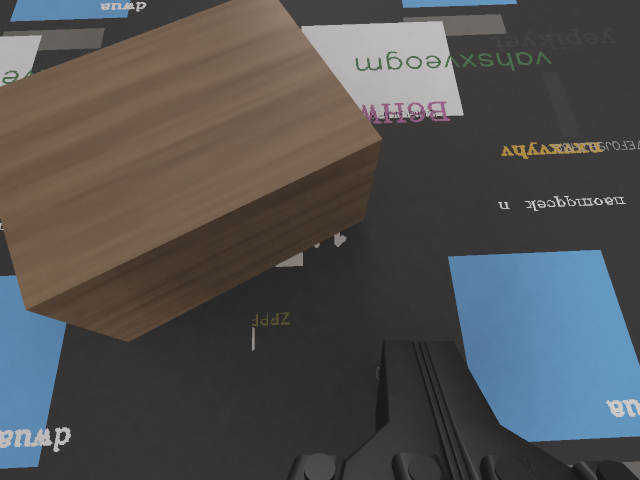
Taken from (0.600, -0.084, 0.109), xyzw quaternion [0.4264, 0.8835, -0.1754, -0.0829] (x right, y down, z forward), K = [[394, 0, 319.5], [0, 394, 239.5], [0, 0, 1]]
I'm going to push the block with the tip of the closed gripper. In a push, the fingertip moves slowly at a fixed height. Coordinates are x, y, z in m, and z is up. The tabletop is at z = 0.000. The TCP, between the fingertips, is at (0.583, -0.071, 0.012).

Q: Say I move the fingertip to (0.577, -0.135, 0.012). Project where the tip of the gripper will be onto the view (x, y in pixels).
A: (228, 209)

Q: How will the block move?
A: It slides along with almost no turn.
